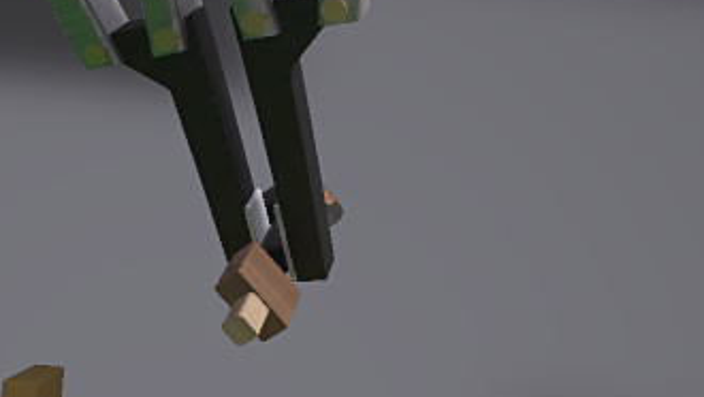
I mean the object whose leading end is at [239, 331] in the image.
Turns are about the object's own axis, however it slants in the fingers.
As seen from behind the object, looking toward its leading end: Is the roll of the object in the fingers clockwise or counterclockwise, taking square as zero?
clockwise

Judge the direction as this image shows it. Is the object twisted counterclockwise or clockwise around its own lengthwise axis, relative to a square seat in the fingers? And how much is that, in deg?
counterclockwise, 28.3°

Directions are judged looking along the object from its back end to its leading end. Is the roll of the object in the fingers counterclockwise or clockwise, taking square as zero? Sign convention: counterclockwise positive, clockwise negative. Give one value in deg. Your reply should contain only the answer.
-28.3

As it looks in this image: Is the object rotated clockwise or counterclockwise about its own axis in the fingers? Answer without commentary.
counterclockwise
